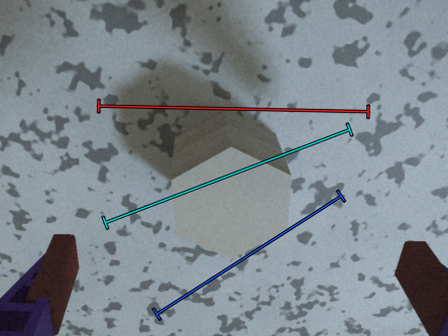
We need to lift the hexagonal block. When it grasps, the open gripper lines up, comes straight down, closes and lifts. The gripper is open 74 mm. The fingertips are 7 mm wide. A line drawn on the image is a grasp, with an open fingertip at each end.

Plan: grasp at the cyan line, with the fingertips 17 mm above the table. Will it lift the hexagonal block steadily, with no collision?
Yes.
